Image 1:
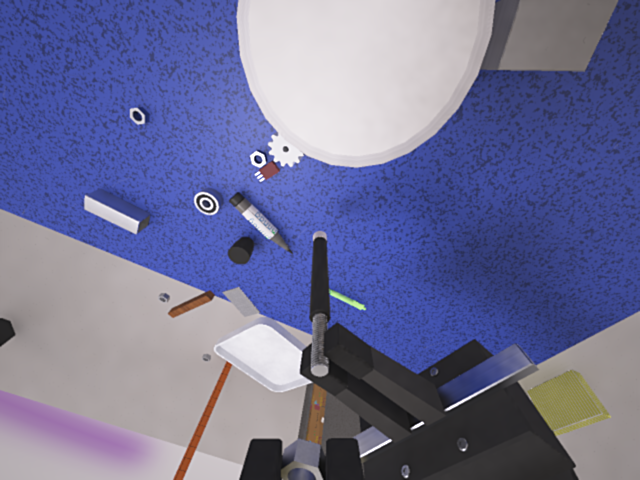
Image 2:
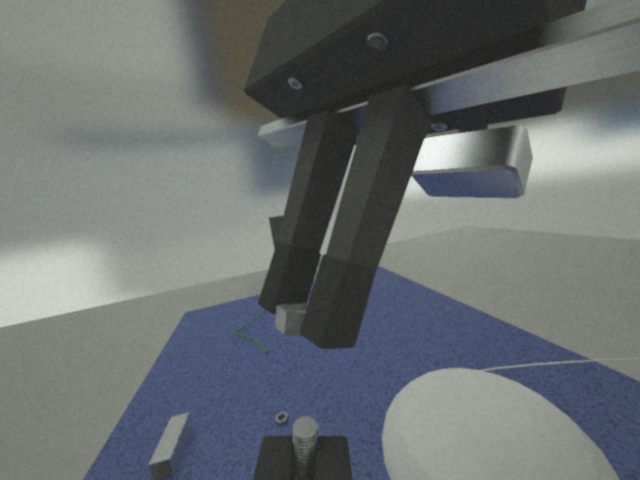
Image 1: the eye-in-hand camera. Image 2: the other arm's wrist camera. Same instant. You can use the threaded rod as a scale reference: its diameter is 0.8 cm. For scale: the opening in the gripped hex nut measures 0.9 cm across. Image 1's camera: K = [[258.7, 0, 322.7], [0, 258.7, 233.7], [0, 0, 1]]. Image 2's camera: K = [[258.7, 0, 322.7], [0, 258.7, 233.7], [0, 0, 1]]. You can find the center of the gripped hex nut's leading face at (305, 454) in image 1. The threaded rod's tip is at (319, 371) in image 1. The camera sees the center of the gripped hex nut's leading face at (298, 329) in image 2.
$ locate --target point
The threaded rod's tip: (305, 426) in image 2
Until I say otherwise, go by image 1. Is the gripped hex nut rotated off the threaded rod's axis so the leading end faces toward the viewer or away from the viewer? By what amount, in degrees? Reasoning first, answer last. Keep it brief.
If it were straight, the gripped hex nut would be seen about 67° from end-on
It's seen about 57° from end-on
Its rear end leans 67 - 57 = 10° toward the viewer, so its leading end points away from the viewer
Answer: away, 10°

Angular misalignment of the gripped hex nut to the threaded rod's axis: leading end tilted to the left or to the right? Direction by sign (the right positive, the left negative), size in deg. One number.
8

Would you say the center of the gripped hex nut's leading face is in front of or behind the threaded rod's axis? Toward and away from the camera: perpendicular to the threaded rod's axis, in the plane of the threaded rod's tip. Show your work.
Image 1: leading end at (305, 454), threaded rod at (319, 371)
Image 2: leading end at (298, 329), threaded rod at (305, 426)
Let g be the gap along the axis, d the offset away from image 1's camera, and s the offset to the right in image 1
s ≈ -4.6 mm
In image 1 it looks 24.3 mm out along the axis: 0.82 g + 0.58 d + 0.01 s = 24.3
In image 2 it looks 24.2 mm out along the axis: 0.69 g - 0.43 d - 0.58 s = 24.2
Solving: g = 30.5 mm, d = -1.1 mm
Answer: in front

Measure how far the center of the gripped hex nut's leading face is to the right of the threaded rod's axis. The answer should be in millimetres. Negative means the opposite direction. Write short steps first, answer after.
Leading end at (305, 454), threaded rod at (319, 371)
Gap along the axis ≈ 30.5 mm
Pushed straight on, it lands at (309, 369)
Its miss has a component of 10.6 px to the left
Scale that way ≈ 2.29 px/mm
Offset = 10.6 / 2.29 = 4.6 mm
Answer: -4.6

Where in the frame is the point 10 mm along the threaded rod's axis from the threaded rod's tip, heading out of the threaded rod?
(319, 393)

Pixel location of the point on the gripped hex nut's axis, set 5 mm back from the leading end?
(303, 471)

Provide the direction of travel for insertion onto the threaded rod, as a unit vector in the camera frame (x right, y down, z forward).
[-0.01, -0.45, 0.89]

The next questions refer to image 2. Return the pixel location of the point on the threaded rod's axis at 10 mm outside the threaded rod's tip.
(305, 398)

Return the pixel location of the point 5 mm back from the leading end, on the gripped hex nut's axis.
(300, 313)

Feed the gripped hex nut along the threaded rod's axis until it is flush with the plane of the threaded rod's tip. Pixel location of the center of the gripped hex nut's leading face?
(298, 415)

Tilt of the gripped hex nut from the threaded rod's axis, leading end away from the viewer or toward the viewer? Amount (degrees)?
toward, 12°
